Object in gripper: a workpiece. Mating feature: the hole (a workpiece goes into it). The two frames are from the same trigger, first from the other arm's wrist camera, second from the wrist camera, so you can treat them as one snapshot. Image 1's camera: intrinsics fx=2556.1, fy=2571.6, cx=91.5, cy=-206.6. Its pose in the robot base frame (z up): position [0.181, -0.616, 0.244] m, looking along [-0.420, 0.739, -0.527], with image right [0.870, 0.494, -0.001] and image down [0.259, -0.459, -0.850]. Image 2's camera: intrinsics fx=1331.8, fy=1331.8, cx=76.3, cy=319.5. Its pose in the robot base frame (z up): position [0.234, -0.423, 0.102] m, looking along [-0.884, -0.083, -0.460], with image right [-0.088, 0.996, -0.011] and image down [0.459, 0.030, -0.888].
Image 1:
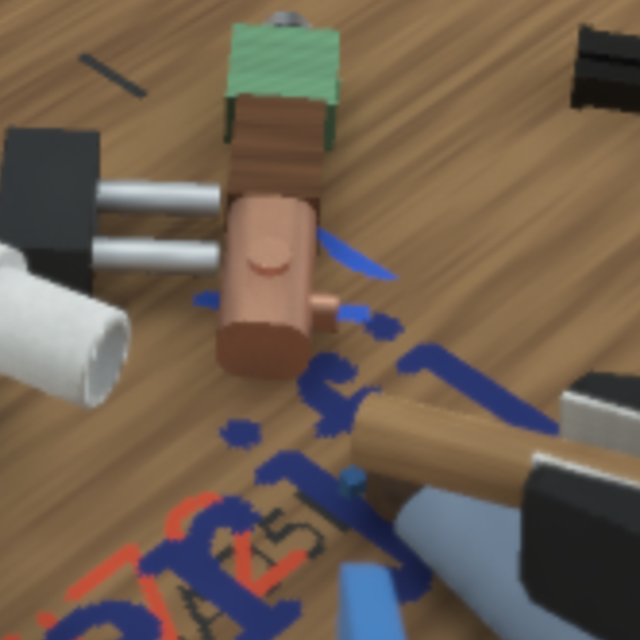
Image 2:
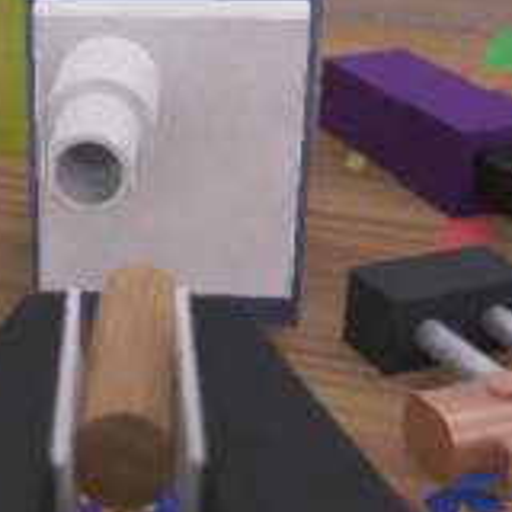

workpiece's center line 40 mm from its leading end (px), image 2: (123,453)
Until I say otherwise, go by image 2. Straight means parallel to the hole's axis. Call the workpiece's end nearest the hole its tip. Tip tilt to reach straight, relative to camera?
9.5° toward the camera.
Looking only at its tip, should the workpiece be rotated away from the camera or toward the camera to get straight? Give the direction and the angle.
Toward the camera, 9.5°
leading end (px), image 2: (139,300)
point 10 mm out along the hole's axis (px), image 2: (81,205)
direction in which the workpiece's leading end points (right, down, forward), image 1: [-0.86, -0.11, 0.49]
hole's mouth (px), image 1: (107,361)
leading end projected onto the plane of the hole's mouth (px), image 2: (149,199)
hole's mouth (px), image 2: (88,174)
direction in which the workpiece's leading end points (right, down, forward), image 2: [0.08, -0.31, 0.95]
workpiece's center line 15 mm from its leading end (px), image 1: (496,463)
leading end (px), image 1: (366,429)
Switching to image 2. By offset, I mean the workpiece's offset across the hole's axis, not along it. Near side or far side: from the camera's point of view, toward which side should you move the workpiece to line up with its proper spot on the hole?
Near side
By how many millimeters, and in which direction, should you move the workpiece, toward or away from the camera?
2.0 mm toward the camera
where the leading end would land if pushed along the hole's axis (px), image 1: (140,339)
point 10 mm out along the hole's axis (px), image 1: (188,393)
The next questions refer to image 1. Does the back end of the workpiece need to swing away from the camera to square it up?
Yes
